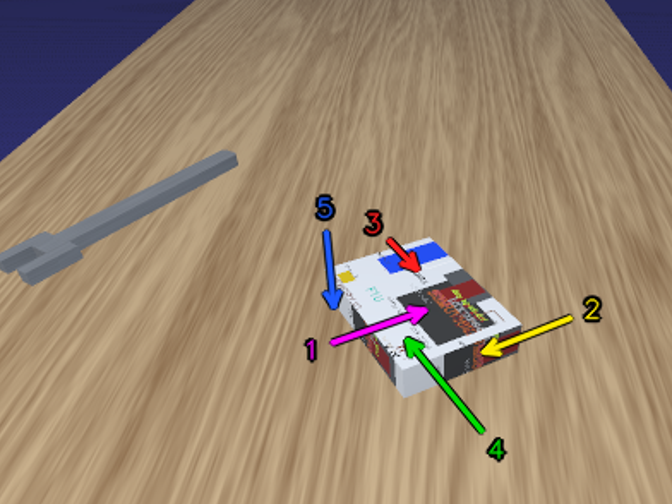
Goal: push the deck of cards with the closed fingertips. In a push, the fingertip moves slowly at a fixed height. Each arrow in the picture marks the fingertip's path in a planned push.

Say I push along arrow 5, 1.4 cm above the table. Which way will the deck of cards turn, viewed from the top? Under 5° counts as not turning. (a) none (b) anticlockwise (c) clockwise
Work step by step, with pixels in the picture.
The push goes from (326, 232) to (333, 306).
In the picture, it goes mostly down.
The center of mass is at (418, 309). Projected to the push's height, it's at (418, 302).
The push's line passes left of the center of mass.
Pushing down, left of the center of mass, turns it counterclockwise.
Answer: b
